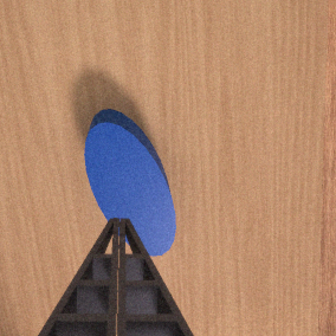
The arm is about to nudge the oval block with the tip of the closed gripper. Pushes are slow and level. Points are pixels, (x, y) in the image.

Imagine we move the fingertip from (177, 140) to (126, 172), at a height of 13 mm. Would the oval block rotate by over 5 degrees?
Yes
